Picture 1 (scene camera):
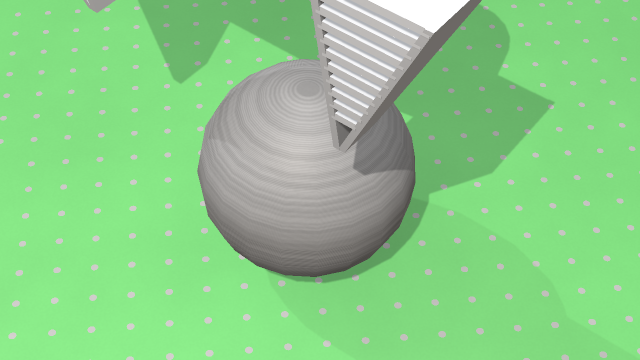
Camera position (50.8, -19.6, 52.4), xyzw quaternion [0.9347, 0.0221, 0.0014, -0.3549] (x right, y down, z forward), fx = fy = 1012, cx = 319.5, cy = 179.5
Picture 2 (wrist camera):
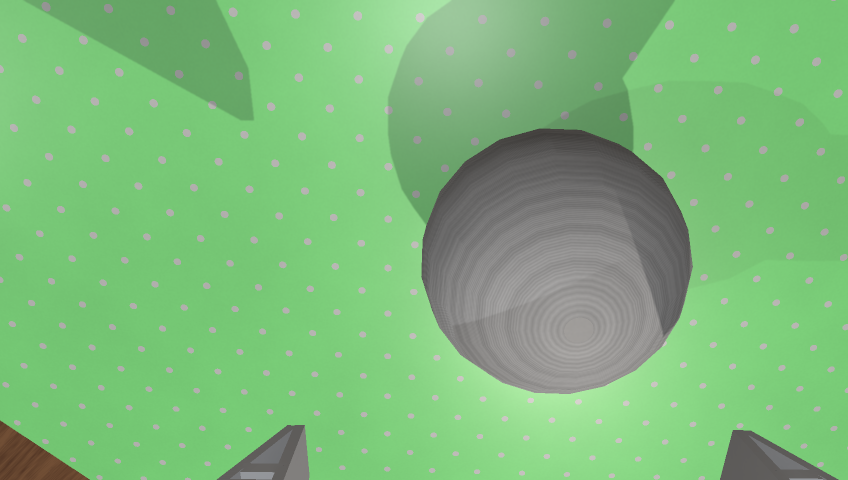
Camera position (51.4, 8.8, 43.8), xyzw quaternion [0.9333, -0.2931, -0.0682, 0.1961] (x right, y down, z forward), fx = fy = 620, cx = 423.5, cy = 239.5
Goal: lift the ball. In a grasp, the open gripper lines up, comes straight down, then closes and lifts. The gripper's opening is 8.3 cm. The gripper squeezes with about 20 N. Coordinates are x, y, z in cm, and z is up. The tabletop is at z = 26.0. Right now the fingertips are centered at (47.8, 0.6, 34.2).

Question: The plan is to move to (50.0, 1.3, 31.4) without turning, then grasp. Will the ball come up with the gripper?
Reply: No
